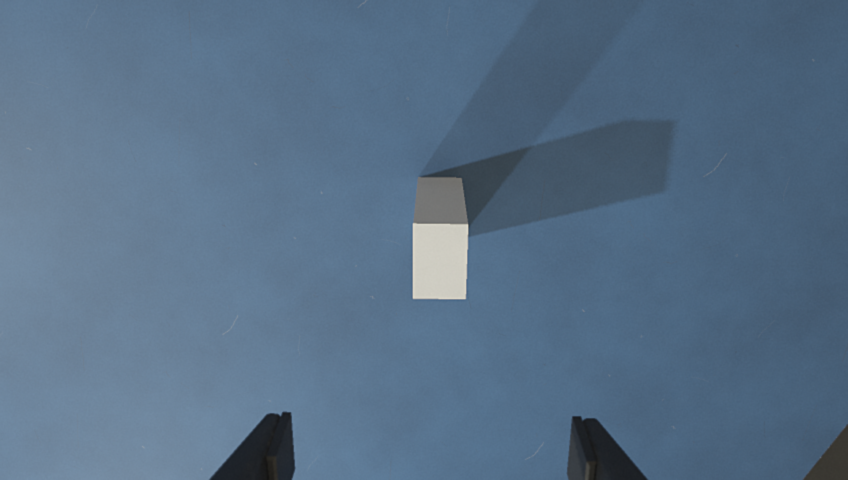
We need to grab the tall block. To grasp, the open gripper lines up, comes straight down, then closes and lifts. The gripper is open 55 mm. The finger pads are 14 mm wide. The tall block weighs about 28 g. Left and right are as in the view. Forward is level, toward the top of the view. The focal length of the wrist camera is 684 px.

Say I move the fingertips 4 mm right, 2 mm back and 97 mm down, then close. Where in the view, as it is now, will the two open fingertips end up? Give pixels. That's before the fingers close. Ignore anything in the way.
(363, 268) and (527, 270)

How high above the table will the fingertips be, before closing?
68 mm

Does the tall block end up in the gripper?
No.

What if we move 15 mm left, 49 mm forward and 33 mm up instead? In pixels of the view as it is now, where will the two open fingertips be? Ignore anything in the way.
(102, 281) and (523, 286)

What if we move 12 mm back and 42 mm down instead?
(328, 379) and (536, 382)

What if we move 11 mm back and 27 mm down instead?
(318, 409) and (545, 413)
